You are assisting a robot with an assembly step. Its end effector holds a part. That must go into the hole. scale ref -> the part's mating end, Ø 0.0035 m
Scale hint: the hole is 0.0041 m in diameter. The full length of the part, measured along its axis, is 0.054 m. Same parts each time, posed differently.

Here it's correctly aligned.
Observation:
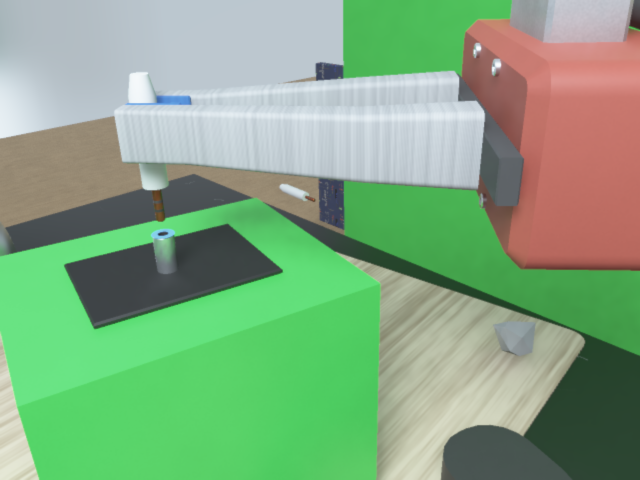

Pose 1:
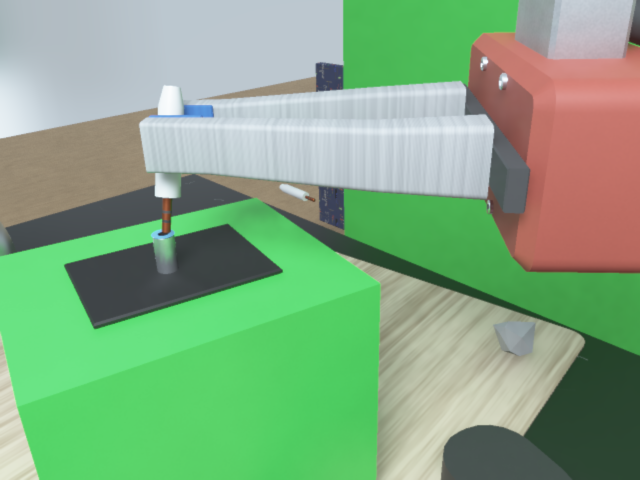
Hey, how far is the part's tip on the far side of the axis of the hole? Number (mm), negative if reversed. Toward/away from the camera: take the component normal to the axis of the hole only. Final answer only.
-0.8
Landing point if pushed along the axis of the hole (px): x=166, y=234

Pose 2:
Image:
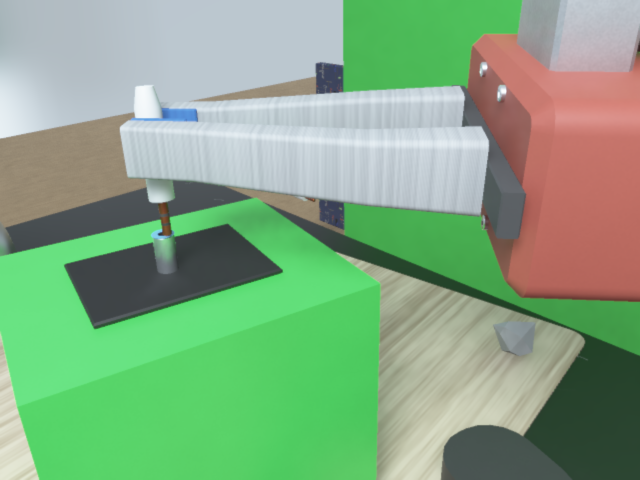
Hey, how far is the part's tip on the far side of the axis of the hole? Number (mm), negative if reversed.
-4.6
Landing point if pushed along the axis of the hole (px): x=168, y=238
